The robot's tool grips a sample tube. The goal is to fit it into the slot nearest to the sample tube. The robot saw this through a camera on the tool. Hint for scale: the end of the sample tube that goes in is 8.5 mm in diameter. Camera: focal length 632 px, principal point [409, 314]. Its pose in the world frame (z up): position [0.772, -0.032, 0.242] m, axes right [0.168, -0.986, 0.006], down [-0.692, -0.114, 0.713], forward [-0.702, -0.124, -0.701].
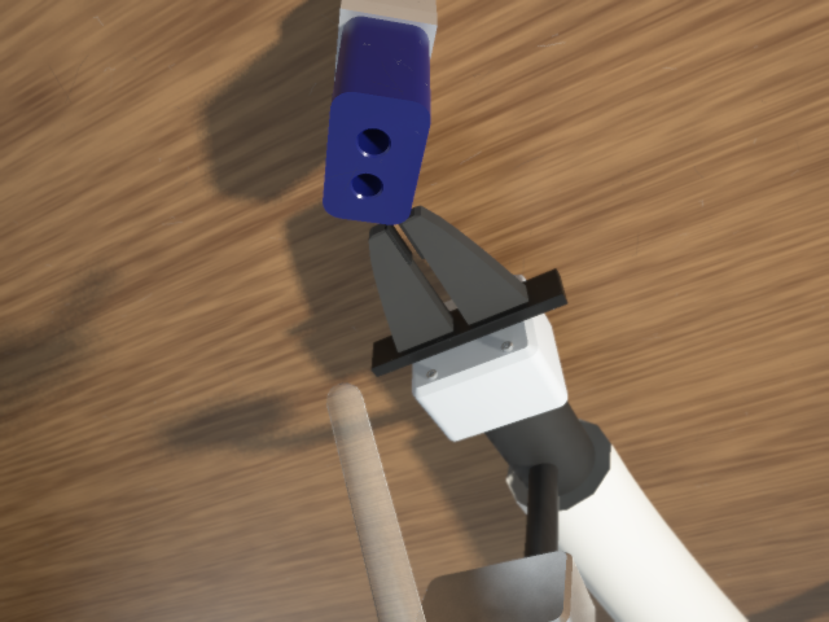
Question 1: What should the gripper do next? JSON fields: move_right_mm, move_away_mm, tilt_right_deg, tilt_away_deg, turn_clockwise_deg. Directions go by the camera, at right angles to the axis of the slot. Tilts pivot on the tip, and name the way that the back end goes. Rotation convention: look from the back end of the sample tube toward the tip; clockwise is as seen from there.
{"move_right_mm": 2.4, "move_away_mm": 2.2, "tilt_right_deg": -17, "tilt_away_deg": 2, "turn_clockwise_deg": 0}
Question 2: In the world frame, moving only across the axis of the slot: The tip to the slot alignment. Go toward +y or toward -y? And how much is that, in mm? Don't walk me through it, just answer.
-y, 2.4 mm
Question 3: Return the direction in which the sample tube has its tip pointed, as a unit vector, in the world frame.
[0.05, 0.28, -0.96]
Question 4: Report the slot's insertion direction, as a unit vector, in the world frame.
[0.10, 0.00, -1.00]
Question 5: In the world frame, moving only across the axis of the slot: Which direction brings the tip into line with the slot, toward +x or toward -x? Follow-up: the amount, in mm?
-x, 2.0 mm
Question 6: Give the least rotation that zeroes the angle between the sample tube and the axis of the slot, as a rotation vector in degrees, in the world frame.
[-16, -3, -2]
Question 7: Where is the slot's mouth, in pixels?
[366, 186]
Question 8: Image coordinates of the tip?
[340, 386]
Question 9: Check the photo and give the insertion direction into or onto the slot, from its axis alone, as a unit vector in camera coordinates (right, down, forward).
[0.01, -0.78, 0.63]
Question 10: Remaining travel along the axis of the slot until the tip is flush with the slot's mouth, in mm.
76.0 mm
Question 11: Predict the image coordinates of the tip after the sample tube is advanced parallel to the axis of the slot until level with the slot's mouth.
[359, 180]
